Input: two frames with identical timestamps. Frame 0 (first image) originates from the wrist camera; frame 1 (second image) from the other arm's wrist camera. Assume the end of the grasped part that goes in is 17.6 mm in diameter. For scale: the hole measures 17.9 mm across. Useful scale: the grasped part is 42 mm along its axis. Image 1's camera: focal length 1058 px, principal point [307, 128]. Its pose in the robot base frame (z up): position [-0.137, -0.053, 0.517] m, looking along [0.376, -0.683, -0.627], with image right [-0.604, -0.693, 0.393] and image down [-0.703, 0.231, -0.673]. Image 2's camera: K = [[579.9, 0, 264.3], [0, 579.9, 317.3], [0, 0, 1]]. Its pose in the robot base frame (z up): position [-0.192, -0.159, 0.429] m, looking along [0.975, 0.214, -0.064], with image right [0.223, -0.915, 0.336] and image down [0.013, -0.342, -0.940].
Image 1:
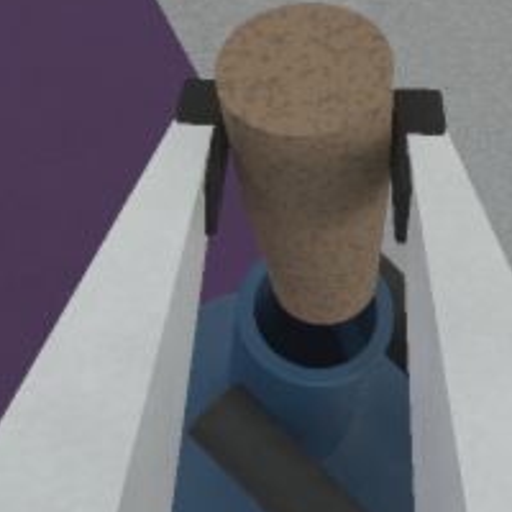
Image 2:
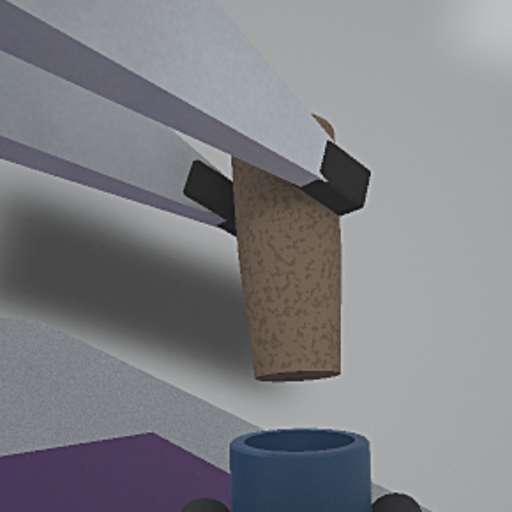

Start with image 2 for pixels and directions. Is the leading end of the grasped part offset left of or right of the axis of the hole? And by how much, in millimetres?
Right, 0.1 mm
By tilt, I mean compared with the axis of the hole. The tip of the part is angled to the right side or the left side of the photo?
It is angled to the right side.
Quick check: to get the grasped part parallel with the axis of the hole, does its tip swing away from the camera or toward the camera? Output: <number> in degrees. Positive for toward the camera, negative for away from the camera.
-11.5
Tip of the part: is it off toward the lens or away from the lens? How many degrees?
Toward the lens, 11.5°
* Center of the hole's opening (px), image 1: [315, 308]
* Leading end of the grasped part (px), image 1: [324, 277]
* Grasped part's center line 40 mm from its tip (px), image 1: [305, 80]
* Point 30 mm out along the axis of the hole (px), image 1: [345, 208]
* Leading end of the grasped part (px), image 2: [297, 376]
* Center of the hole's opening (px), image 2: [299, 439]
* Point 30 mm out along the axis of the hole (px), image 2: [293, 254]
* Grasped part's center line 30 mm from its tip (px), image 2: [286, 204]
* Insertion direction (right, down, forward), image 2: [0.03, 1.00, -0.02]
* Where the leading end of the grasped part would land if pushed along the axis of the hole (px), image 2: [299, 439]
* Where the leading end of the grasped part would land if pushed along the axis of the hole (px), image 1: [315, 308]
